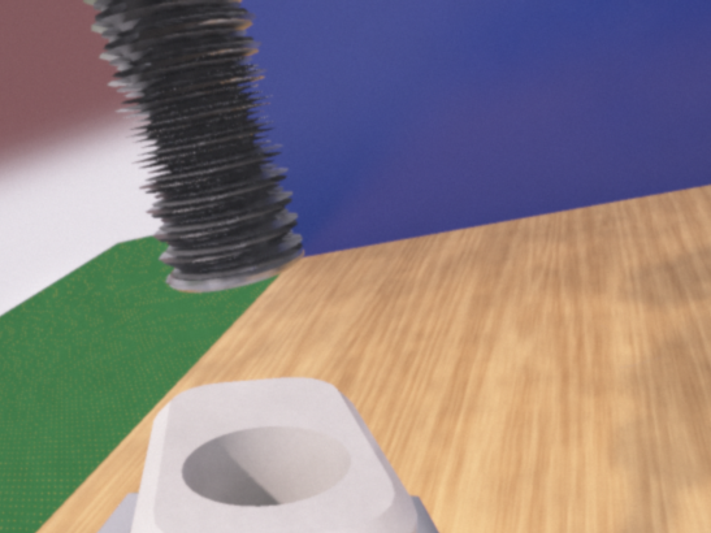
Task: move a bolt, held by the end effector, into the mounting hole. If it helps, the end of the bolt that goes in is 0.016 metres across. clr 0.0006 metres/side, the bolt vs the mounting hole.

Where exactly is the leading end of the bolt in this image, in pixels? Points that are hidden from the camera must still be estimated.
(238, 270)
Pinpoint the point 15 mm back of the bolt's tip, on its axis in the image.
(203, 133)
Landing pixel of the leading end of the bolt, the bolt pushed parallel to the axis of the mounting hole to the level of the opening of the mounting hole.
(245, 419)
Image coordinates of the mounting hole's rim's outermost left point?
(181, 468)
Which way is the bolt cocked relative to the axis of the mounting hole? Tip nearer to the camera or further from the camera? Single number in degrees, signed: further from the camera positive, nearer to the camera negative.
4
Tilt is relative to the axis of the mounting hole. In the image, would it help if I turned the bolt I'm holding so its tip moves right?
No
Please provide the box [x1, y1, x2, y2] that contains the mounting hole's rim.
[181, 426, 350, 506]
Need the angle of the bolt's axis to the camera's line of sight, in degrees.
77
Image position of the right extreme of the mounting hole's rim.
(349, 454)
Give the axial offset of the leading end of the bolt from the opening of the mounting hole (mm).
18
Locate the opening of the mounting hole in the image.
(267, 461)
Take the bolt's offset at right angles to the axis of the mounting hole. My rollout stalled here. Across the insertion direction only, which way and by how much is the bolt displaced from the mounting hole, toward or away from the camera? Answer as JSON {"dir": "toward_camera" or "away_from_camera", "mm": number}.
{"dir": "away_from_camera", "mm": 11}
